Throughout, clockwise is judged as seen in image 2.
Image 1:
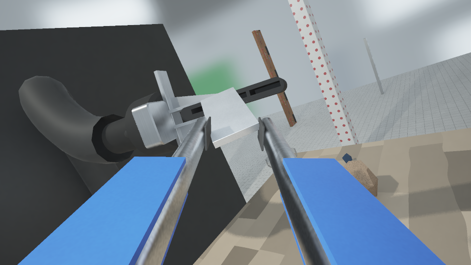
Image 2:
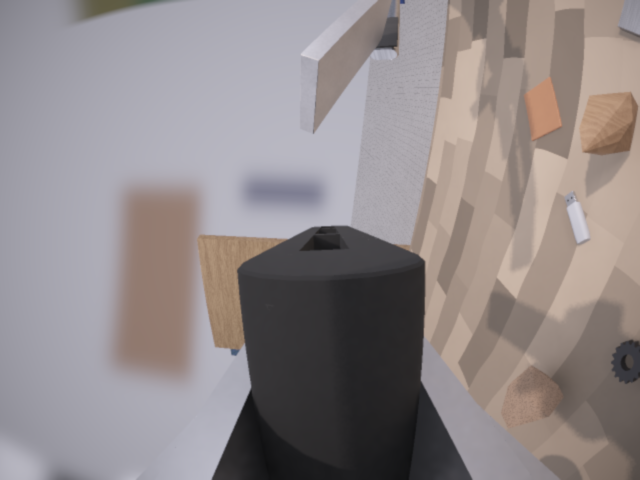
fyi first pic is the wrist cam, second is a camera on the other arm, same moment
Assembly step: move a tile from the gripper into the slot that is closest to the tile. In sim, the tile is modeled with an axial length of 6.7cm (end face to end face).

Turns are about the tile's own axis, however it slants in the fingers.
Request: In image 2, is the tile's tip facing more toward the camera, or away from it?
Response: toward

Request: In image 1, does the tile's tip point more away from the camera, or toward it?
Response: away

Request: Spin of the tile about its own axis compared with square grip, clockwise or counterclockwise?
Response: clockwise

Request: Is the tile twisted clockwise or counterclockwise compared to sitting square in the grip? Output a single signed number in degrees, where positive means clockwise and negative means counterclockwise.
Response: 19
